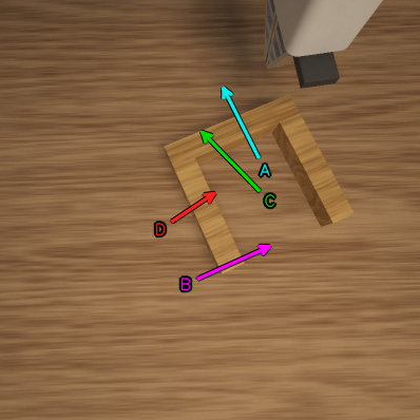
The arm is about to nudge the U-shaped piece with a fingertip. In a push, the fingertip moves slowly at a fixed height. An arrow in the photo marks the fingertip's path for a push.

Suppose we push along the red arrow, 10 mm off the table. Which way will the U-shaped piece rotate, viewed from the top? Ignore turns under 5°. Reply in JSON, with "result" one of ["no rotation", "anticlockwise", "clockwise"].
{"result": "no rotation"}
